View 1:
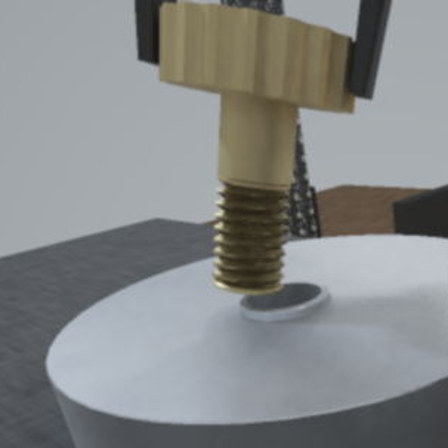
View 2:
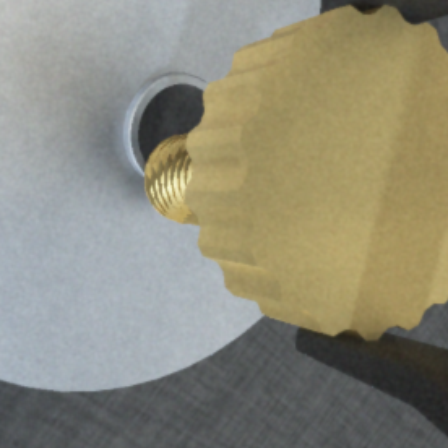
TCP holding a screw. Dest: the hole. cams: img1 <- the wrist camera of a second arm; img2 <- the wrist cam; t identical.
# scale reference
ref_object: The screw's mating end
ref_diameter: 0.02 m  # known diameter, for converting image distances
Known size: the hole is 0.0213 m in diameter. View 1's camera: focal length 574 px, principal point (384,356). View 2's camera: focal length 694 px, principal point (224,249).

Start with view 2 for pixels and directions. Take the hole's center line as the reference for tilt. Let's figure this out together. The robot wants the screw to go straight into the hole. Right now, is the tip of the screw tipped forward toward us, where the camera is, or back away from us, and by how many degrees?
Back away from us, 10 degrees.
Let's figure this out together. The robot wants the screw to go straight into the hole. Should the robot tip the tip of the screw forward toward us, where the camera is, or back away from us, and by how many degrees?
Forward toward us, 10 degrees.
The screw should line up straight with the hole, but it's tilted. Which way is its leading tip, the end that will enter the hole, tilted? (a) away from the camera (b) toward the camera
a
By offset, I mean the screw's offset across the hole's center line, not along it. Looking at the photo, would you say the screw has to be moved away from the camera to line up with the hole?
No
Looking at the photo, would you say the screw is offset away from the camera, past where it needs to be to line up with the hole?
Yes
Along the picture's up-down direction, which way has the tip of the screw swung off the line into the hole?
Downward
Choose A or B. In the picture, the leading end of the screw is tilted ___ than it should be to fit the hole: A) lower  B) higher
A
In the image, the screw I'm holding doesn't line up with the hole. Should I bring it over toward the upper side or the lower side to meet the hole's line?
upper
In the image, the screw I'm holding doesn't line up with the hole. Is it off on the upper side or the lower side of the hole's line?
lower
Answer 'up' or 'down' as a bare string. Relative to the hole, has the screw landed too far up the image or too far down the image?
down
